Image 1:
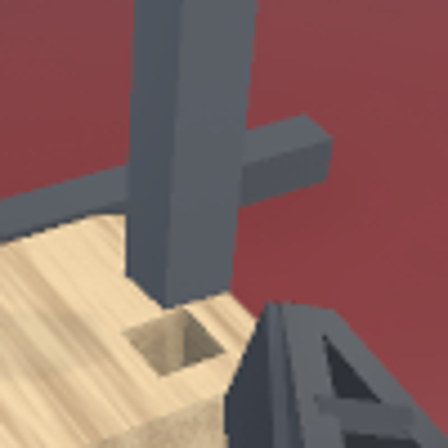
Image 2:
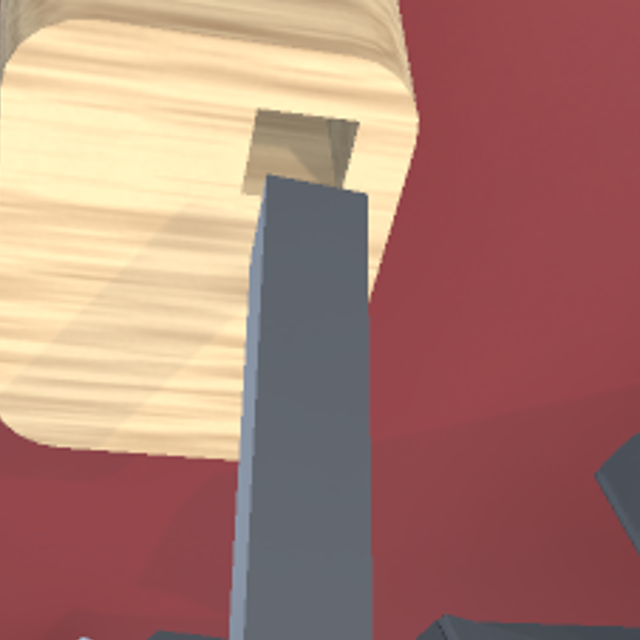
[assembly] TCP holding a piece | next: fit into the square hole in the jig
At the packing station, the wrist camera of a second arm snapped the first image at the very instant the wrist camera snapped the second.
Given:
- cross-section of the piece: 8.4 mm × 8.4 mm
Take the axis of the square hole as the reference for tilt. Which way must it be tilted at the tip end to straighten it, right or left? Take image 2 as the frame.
left
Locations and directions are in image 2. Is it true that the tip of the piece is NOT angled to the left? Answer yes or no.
yes
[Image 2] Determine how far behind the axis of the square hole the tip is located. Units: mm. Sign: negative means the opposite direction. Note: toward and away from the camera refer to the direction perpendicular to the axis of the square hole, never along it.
0.1
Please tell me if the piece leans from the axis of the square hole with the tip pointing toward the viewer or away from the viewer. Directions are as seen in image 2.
Away
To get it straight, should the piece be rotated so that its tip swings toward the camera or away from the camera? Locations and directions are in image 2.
Toward the camera
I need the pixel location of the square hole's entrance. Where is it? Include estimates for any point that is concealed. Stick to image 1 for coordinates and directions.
(173, 341)
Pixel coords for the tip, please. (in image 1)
(176, 283)
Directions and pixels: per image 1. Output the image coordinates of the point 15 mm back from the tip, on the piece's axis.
(185, 156)
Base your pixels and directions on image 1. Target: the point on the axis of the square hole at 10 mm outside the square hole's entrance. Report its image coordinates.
(177, 272)
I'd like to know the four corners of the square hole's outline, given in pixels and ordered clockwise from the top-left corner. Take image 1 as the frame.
(120, 331), (186, 307), (227, 352), (160, 377)
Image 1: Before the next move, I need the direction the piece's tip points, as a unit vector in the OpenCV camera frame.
[-0.06, 0.81, 0.58]
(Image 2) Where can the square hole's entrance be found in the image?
(299, 158)
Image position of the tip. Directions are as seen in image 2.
(307, 227)
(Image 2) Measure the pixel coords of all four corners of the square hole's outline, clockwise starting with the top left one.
(257, 108), (359, 121), (338, 205), (240, 194)
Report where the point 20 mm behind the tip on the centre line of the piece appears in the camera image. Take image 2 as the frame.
(303, 386)
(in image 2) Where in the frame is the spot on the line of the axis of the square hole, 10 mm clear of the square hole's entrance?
(309, 239)
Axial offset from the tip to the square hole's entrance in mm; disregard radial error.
8.5 mm
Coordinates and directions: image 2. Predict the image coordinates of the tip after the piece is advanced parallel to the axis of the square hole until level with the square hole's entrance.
(299, 158)
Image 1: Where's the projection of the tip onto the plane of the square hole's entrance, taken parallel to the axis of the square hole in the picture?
(173, 342)
